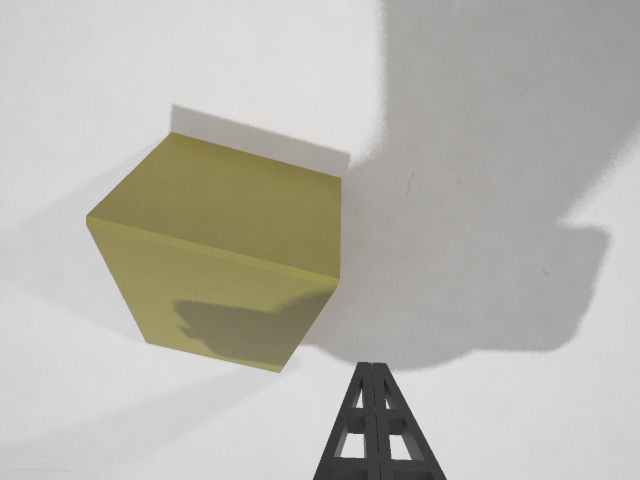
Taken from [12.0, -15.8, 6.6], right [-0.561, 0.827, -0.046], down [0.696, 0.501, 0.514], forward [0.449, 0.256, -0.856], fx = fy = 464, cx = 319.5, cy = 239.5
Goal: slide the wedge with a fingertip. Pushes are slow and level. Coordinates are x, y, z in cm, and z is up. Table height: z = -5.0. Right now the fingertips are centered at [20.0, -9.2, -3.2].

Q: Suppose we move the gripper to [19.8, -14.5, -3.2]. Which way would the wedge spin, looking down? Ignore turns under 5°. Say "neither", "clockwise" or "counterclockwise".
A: clockwise

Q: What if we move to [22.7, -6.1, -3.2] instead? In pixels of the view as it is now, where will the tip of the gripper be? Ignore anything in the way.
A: [395, 453]
